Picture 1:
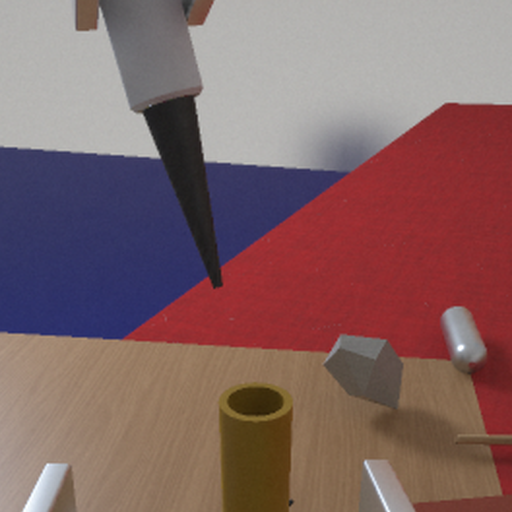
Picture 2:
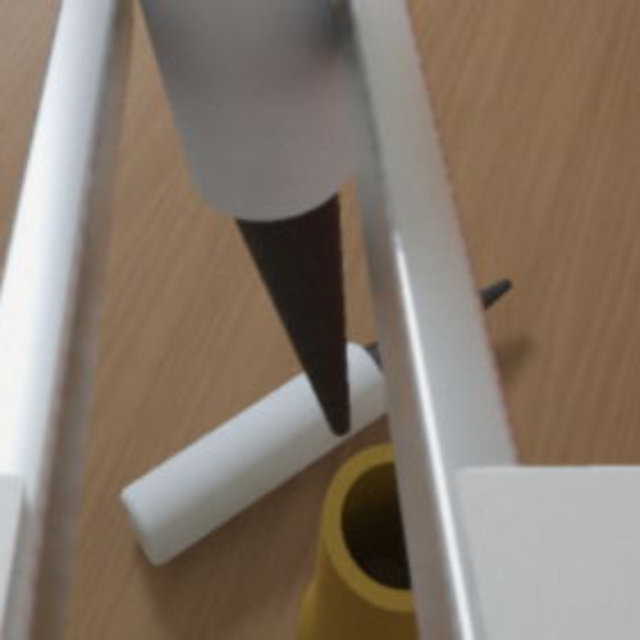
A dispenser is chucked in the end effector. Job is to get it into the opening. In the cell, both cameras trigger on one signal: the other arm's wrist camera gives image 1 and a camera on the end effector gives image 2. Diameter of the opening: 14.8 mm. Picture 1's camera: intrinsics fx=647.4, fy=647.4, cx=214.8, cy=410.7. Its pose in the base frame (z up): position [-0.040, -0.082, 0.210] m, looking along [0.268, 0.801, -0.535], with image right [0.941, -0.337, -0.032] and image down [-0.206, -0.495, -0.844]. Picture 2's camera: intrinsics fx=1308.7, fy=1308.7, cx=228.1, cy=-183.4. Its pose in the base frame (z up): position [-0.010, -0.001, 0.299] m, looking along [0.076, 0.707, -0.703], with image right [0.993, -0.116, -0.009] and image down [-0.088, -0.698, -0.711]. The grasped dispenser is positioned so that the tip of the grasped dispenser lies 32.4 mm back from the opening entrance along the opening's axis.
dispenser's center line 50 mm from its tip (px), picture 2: (255,76)
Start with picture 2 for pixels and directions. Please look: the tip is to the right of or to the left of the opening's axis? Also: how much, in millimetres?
left, 8.6 mm
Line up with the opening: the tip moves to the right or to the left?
right
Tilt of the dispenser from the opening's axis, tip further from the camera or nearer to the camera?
nearer
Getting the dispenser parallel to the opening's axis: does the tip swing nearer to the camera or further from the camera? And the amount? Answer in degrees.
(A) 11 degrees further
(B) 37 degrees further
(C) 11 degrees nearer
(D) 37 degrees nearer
A
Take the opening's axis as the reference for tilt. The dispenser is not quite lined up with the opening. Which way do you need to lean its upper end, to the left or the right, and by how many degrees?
To the right, 14°
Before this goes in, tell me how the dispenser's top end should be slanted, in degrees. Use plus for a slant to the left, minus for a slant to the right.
-14°
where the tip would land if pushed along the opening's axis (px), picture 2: (327,526)
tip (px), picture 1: (218,286)
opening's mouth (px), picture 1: (255,401)
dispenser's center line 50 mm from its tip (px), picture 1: (153,49)
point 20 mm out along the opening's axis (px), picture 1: (255,330)
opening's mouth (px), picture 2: (399,524)
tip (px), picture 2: (340,426)
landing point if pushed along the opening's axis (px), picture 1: (222,406)
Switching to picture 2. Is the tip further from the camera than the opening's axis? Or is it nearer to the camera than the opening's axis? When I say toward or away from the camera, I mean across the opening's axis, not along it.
nearer
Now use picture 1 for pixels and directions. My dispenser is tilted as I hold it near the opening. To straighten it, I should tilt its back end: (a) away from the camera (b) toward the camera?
b
